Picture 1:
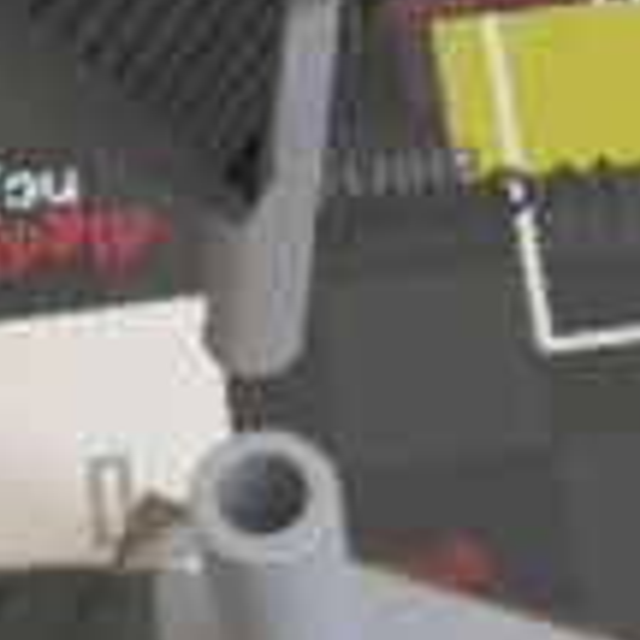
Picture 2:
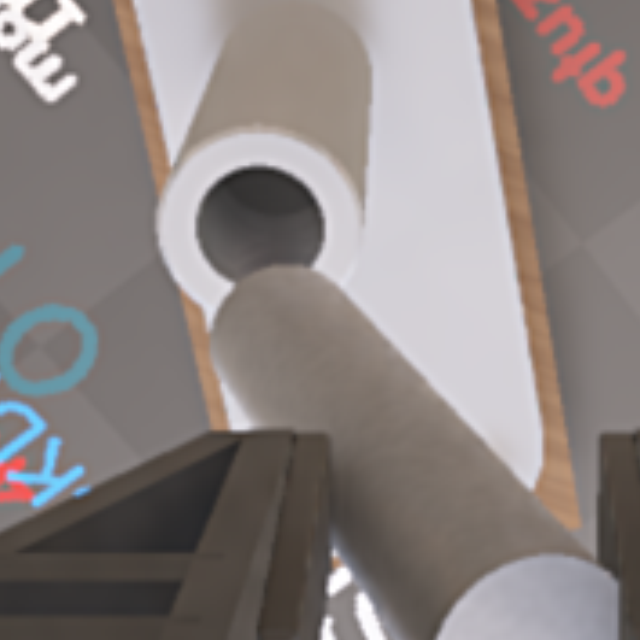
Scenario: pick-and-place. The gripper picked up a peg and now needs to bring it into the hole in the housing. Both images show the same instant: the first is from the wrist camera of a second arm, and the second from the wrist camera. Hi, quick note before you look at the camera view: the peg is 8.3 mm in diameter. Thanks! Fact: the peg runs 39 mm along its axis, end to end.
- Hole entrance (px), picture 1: (262, 493)
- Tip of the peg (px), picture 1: (251, 339)
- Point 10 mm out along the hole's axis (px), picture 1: (253, 441)
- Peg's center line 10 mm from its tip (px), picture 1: (259, 253)
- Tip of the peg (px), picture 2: (283, 337)
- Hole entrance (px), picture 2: (260, 228)
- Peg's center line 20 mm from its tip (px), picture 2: (389, 471)
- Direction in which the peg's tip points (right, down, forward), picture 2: [-0.32, -0.34, 0.88]
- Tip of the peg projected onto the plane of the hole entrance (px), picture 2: (302, 220)
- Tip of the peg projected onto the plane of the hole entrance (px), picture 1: (273, 467)
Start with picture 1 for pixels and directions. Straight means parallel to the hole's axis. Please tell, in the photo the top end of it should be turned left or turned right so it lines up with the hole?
left
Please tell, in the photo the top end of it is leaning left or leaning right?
right
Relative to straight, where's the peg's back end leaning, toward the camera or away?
It's leaning away from the camera.
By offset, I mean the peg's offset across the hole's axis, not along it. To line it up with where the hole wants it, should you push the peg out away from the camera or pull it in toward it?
Pull in
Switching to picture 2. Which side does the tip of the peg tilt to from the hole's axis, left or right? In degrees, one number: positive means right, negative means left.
-17
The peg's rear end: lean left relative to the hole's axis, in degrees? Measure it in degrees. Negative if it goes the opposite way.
-17
